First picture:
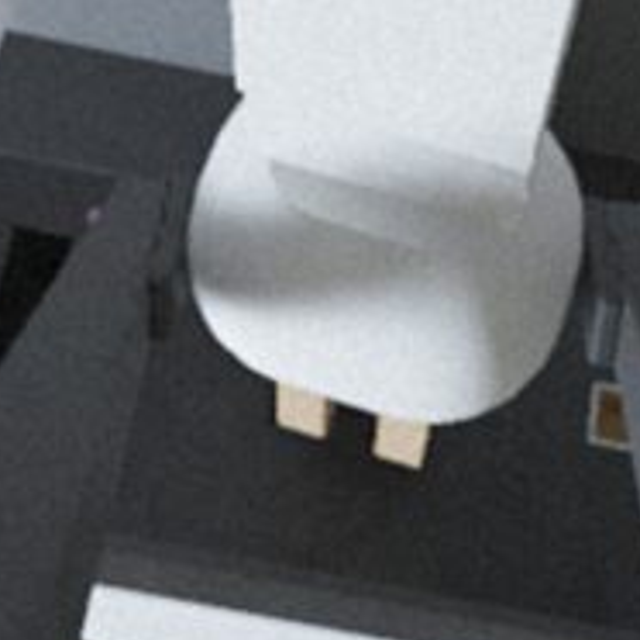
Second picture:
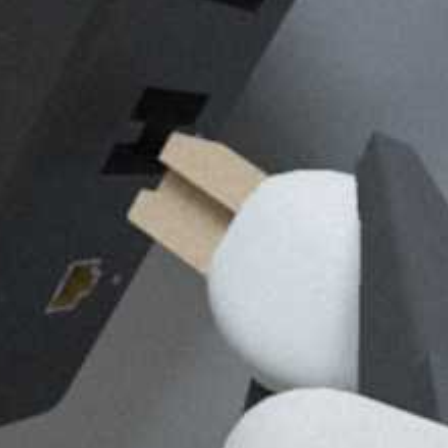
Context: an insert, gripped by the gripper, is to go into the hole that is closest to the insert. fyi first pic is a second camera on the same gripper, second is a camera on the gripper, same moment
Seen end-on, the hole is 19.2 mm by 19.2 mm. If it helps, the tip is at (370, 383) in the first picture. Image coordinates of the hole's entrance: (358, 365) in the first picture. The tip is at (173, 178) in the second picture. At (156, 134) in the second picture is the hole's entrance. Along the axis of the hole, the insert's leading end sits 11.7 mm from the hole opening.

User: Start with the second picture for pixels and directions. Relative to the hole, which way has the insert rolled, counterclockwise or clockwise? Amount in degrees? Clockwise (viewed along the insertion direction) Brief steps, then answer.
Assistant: Across its tip, its midline runs from (152, 216) to (195, 139)
Matched to the hole, that would run from (156, 216) to (192, 138)
So it's rolled about 8° clockwise
So: clockwise, 8°

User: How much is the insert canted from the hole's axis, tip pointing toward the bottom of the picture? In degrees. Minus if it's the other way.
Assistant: 7

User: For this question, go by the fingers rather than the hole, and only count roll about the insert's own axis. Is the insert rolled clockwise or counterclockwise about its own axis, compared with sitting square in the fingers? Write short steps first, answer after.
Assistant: Across its tip, its midline runs from (152, 216) to (195, 139)
Square in the fingers, that would run from (159, 215) to (189, 139)
So it's rolled about 16° clockwise
So: clockwise

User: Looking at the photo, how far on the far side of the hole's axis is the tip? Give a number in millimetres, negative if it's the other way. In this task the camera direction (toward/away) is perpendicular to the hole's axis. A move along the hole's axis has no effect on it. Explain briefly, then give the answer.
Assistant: The second picture: tip at (173, 178), hole at (156, 134)
The first picture: tip at (370, 383), hole at (358, 365)
Let g be the gap along the axis, d the offset away from the second picture's camera, and s the offset downward in the second picture
s ≈ 3.6 mm
In the second picture it looks 7.2 mm out along the axis: 0.85 g + 0.53 d - 0.01 s = 7.2
In the first picture it looks -1.6 mm out along the axis: 0.34 g + 0.9 d - 0.26 s = -1.6
Solving: g = 11.7 mm, d = -5.2 mm
So: -5.2
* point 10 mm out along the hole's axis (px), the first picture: (367, 338)
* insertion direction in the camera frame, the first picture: [-0.12, 0.39, 0.91]
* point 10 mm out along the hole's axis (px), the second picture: (191, 167)
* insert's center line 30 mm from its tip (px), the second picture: (306, 271)
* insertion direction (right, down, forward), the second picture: [-0.71, -0.64, 0.31]
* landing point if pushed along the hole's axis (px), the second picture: (131, 139)
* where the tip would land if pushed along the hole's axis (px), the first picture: (359, 413)
